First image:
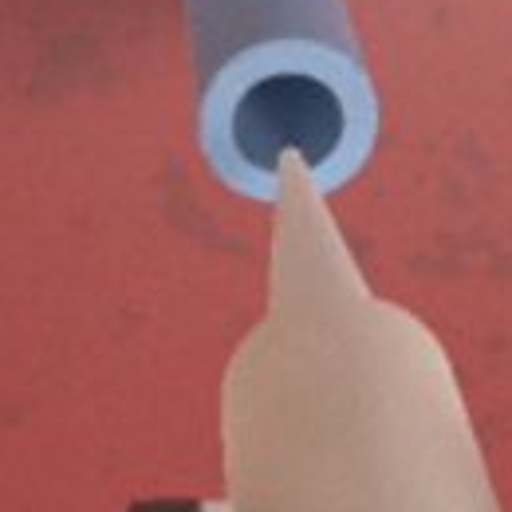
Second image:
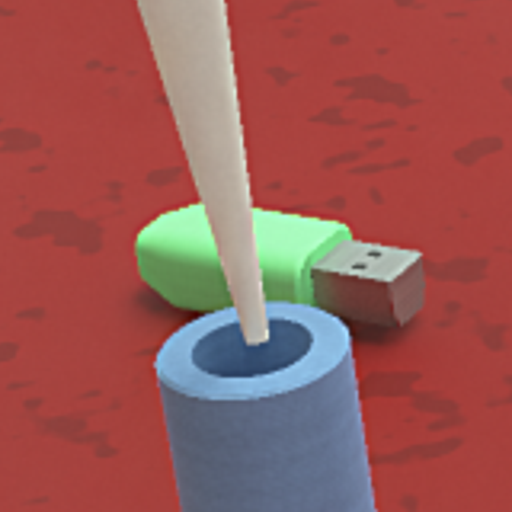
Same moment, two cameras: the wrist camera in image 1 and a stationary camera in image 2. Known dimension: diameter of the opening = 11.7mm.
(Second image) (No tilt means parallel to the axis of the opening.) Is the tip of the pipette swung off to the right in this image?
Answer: Yes.
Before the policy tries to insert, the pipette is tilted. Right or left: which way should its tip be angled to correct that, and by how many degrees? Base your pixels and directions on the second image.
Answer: Left, 3 degrees
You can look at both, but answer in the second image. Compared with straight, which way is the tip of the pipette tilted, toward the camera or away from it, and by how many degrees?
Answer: Toward the camera, 7°
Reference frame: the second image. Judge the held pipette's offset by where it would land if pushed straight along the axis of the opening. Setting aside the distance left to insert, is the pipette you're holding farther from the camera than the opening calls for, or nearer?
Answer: Nearer
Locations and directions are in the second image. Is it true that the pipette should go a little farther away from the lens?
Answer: Yes
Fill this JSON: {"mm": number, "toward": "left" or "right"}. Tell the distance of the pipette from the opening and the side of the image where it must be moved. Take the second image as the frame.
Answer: {"mm": 0.6, "toward": "left"}
